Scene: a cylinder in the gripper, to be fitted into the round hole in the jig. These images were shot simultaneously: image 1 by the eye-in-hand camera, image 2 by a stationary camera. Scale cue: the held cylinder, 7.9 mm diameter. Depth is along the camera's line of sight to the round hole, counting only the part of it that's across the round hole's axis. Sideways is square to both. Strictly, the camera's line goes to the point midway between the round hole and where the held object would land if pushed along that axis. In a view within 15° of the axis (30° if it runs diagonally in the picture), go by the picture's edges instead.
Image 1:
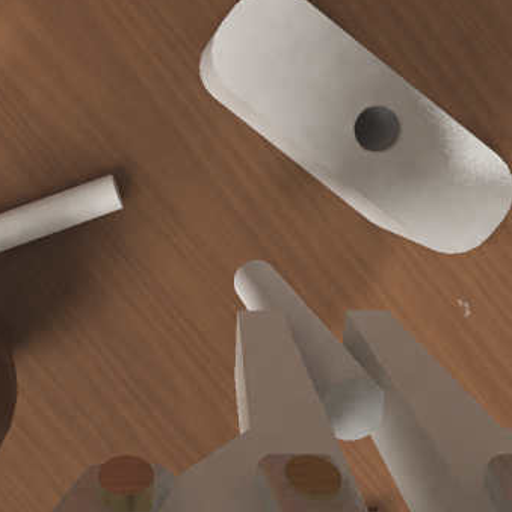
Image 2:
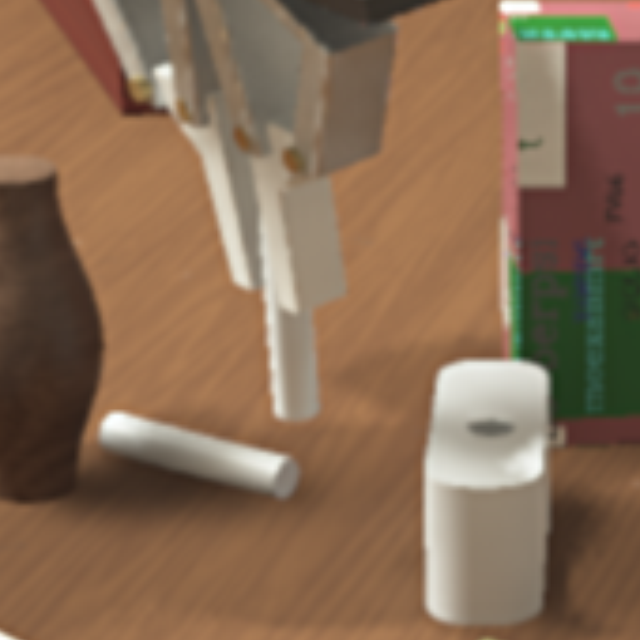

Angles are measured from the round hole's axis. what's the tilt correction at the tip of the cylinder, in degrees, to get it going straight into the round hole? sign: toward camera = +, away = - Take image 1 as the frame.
-8°

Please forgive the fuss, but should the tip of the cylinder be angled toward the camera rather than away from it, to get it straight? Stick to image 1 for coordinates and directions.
No

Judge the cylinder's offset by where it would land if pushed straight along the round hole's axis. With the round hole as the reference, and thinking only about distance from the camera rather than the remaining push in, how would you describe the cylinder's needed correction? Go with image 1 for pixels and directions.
Further from the camera

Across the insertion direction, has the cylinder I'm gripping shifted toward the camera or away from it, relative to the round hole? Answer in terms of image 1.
It has shifted toward the camera.

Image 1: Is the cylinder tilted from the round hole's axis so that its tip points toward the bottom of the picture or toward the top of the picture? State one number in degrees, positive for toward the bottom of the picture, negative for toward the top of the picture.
-3

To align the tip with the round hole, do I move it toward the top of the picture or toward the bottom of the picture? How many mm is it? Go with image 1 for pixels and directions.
34.1 mm up

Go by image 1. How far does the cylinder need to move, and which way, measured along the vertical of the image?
34.1 mm toward the top
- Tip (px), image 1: (255, 280)
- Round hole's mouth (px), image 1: (378, 128)
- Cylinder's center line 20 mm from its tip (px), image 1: (291, 328)
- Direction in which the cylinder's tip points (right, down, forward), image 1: [-0.10, -0.18, 0.98]
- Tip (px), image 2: (297, 410)
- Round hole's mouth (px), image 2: (491, 426)
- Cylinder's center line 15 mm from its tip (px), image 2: (291, 339)
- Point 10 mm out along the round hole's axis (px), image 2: (491, 377)
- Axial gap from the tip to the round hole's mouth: 2.5 mm
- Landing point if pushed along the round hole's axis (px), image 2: (297, 422)
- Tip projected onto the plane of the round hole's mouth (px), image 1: (253, 277)

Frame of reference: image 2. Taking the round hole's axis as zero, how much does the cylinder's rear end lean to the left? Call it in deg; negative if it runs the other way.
2
